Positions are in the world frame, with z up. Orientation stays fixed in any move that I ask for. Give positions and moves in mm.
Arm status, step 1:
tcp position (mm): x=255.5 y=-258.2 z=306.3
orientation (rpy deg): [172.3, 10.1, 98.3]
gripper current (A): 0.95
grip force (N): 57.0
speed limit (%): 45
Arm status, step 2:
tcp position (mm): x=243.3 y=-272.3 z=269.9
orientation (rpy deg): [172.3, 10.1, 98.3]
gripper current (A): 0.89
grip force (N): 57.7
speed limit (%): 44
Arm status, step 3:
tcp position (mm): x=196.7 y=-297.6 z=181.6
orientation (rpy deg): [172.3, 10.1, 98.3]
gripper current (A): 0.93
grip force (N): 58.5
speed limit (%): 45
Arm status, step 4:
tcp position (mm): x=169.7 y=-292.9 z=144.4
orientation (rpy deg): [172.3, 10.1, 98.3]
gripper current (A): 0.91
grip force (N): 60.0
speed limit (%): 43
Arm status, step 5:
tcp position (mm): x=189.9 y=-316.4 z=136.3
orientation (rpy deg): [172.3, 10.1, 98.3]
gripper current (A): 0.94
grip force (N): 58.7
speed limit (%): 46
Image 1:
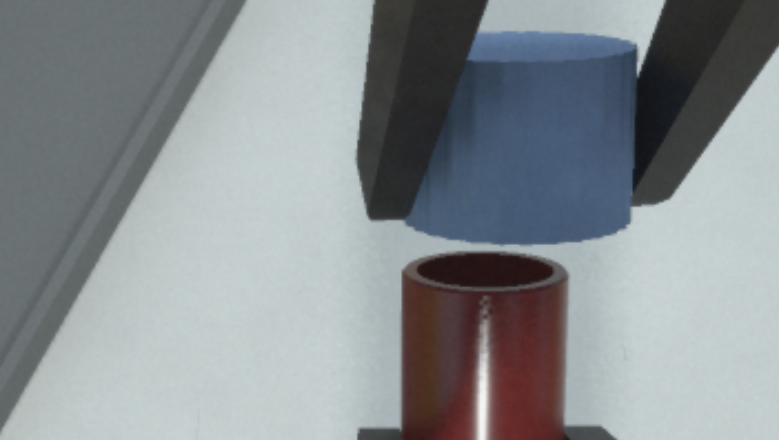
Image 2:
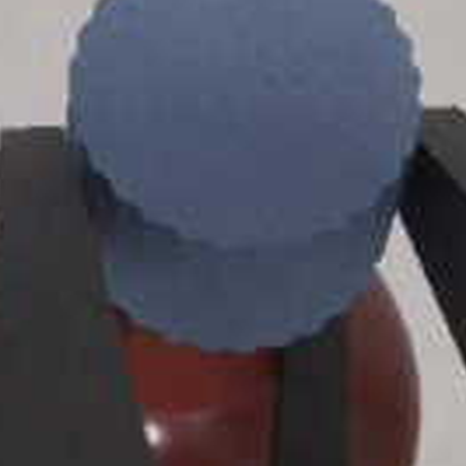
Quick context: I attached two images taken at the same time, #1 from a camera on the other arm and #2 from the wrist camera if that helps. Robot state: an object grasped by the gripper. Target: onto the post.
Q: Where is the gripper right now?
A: x=189.9 y=-316.4 z=136.3
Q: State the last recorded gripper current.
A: 0.94 A
